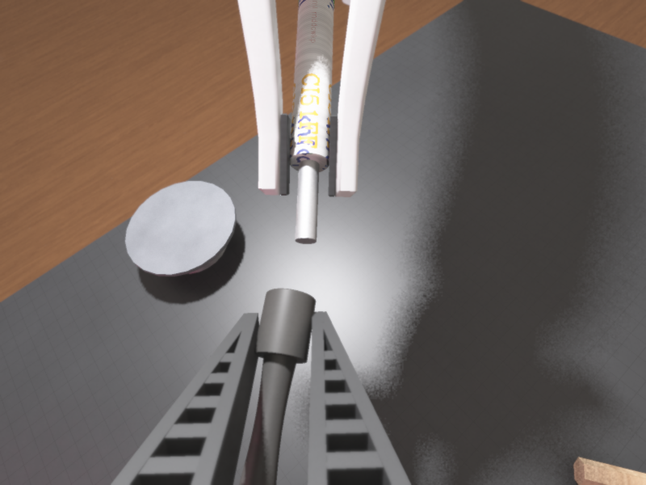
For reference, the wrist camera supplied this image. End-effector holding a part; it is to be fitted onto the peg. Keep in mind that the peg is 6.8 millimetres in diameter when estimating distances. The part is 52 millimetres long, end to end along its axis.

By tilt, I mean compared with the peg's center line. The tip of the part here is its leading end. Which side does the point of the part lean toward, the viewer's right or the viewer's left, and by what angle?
The viewer's right, 7°

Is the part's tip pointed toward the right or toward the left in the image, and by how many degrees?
Toward the right, 7°

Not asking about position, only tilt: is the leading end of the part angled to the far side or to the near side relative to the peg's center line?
far side

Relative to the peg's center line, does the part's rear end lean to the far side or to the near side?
near side

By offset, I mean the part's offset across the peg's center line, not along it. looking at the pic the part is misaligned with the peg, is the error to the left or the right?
to the left

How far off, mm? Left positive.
3.6 mm
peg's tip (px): [305, 240]
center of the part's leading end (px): [291, 297]
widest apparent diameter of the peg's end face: 22 px
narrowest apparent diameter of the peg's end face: 7 px
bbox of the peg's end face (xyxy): [294, 237, 316, 244]
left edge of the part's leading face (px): [266, 293]
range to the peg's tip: 12.2 cm
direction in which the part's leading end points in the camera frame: [0.13, -0.89, 0.43]
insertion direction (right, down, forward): [0.03, -0.96, 0.29]
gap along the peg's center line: 17.5 mm
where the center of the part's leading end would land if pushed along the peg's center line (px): [294, 241]
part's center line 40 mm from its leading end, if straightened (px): [283, 443]
